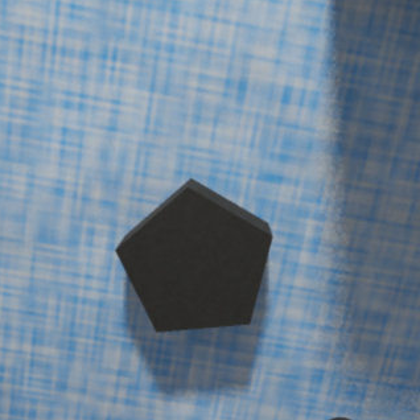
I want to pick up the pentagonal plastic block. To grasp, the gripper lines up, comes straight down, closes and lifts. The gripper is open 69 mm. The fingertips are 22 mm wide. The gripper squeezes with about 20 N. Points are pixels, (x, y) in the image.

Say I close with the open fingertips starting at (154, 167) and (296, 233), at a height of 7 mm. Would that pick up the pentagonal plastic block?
Yes
